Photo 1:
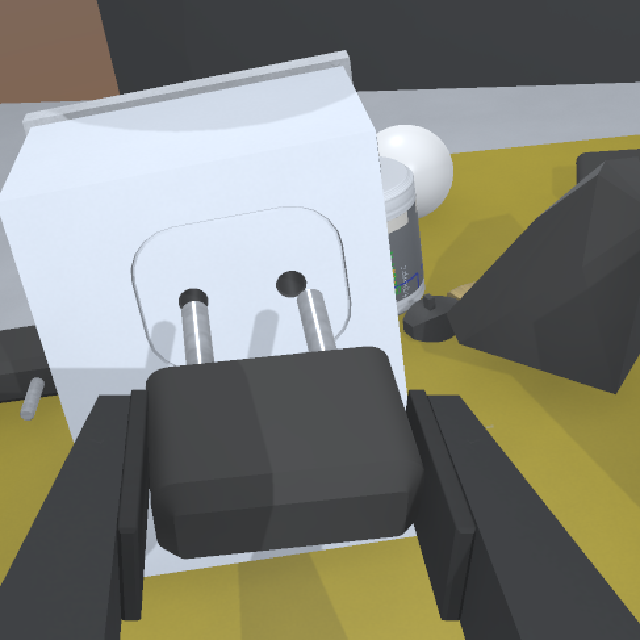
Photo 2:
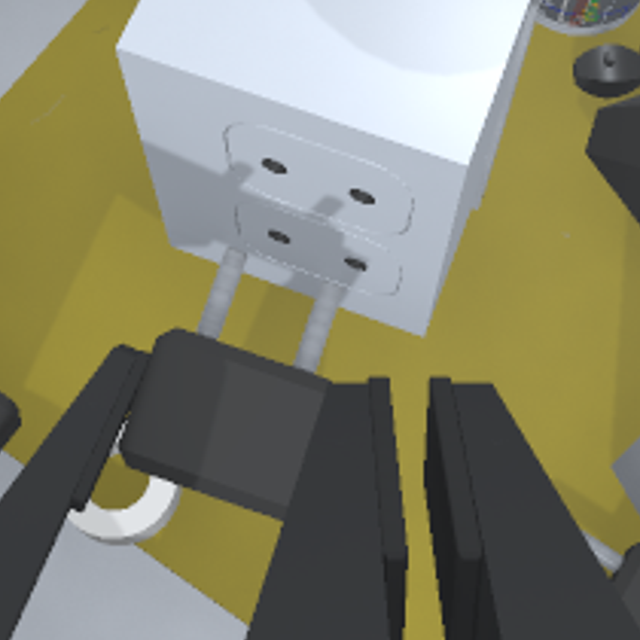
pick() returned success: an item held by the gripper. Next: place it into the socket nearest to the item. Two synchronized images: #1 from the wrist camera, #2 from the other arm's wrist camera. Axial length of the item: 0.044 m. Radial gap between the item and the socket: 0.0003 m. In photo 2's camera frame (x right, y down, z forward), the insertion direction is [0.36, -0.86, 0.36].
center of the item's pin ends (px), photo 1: (251, 303)
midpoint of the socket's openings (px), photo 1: (242, 292)
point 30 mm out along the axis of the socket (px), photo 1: (250, 380)
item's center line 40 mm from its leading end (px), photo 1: (287, 501)
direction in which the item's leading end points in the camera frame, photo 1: [-0.07, -0.64, 0.76]
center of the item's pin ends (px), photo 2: (285, 266)
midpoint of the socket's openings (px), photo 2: (317, 181)
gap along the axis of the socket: 23.7 mm
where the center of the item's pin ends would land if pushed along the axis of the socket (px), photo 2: (329, 161)
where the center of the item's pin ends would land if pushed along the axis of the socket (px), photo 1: (245, 241)
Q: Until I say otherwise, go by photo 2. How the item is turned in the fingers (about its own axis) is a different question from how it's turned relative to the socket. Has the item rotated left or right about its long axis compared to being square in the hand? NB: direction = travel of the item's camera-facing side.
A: left
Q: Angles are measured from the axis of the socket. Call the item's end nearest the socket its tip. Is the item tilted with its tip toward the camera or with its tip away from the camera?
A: It's tilted 12° with its tip toward the camera.
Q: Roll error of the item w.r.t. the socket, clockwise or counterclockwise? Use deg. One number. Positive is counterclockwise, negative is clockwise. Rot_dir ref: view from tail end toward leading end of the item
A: -7
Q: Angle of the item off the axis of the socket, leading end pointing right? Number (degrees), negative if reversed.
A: -4
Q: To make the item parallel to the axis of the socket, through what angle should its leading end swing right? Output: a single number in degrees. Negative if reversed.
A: 4
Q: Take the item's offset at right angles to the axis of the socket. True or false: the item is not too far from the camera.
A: True
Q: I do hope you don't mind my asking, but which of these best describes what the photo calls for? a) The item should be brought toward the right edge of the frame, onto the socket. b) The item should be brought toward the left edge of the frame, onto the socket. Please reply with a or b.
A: b
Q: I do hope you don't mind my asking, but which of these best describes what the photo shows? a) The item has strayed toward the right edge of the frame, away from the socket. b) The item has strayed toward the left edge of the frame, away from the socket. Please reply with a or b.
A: a
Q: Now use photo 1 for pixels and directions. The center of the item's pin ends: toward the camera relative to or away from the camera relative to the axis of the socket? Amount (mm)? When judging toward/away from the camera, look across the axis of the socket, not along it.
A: toward, 10.8 mm
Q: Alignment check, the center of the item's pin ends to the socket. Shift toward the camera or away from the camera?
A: away
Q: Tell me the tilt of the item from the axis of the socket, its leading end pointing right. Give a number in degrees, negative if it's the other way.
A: -3
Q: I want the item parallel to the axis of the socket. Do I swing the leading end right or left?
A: right
